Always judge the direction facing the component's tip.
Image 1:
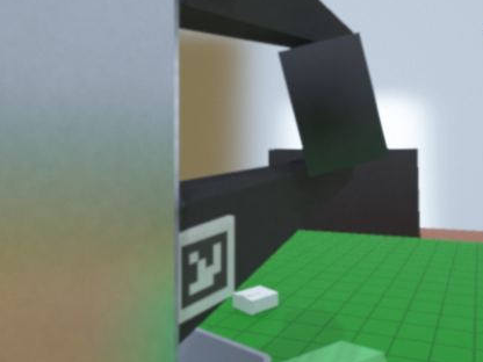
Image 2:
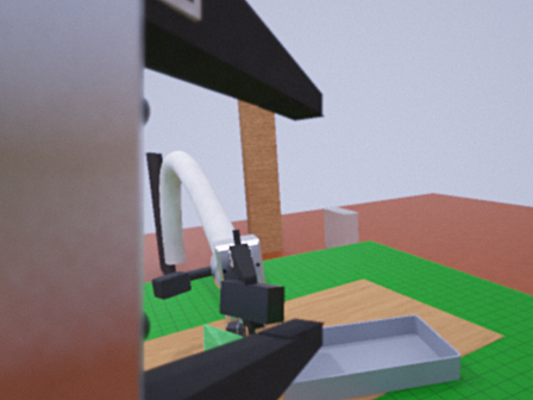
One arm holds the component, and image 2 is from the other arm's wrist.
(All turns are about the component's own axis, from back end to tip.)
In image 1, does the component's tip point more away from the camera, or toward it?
away
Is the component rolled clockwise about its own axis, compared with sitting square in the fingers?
yes
